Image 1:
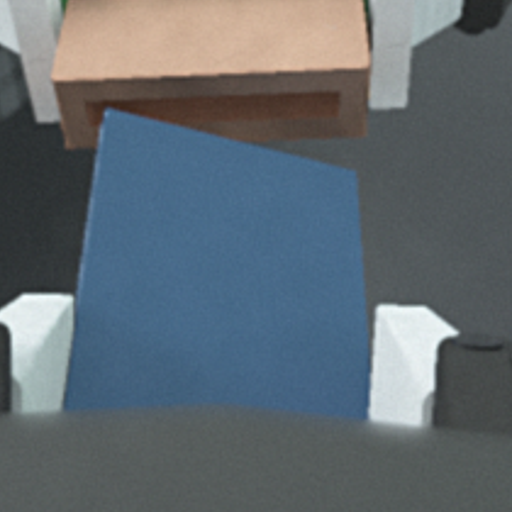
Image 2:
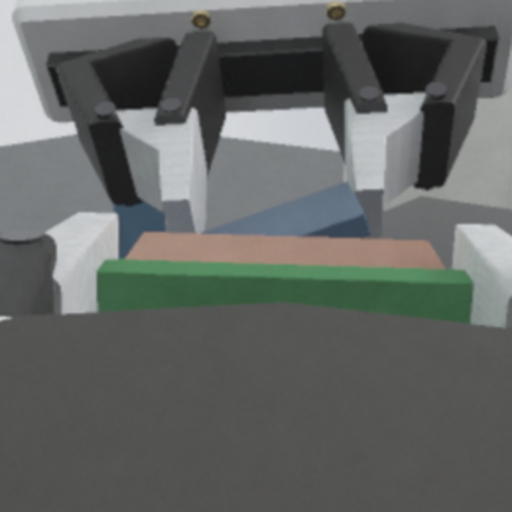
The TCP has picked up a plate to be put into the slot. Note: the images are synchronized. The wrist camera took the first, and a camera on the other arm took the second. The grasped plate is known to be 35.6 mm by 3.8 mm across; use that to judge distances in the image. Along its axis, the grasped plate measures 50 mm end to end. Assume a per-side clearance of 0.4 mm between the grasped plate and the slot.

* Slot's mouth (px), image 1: [212, 109]
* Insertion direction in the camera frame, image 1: [0.02, -0.75, 0.66]
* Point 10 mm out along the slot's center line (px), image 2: [285, 257]
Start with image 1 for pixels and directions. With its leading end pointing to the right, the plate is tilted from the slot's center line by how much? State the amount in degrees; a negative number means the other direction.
0
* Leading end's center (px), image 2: [268, 258]
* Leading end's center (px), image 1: [230, 149]
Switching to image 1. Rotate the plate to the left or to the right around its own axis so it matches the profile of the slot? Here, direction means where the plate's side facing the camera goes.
Left
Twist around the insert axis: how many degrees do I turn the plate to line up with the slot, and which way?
21°, counterclockwise
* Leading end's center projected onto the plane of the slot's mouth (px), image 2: [267, 274]
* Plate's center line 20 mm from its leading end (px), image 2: [272, 237]
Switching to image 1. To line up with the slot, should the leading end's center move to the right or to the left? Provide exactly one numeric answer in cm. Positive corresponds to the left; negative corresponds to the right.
0.28
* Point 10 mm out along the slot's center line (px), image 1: [210, 153]
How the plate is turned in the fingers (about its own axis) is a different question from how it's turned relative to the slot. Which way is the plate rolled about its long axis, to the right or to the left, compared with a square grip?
Right
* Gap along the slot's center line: 0.92 cm
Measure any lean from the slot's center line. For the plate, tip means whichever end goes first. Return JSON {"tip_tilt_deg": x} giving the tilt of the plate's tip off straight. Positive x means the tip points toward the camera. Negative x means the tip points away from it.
{"tip_tilt_deg": 4}
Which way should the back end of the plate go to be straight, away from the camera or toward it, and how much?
Toward the camera, 4 degrees.
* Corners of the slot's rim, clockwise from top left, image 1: [84, 101], [339, 90], [339, 117], [89, 127]
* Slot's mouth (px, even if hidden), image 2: [284, 274]
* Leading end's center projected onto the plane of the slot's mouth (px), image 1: [231, 108]
